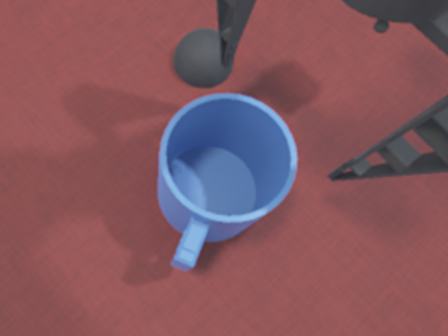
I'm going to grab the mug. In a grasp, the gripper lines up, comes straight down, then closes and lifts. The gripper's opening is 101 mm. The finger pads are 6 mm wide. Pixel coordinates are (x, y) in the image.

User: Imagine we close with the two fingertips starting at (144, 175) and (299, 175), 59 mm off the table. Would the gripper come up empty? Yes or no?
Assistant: No
